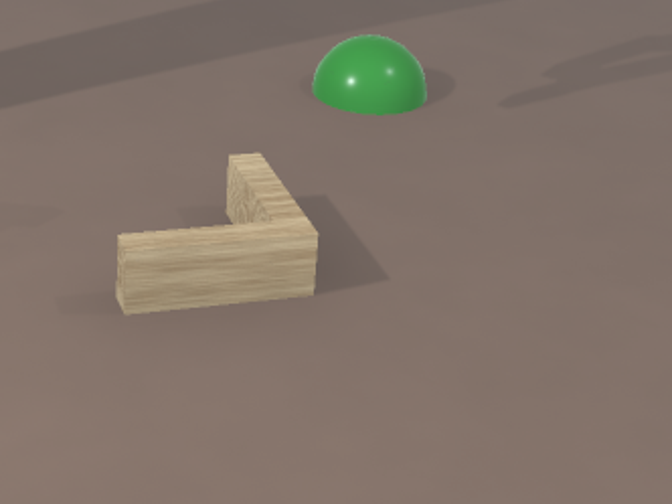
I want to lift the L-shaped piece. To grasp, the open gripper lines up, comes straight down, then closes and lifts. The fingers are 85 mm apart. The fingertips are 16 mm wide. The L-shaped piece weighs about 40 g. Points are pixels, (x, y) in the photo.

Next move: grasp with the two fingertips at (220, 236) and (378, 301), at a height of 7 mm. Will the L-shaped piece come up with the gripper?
Yes
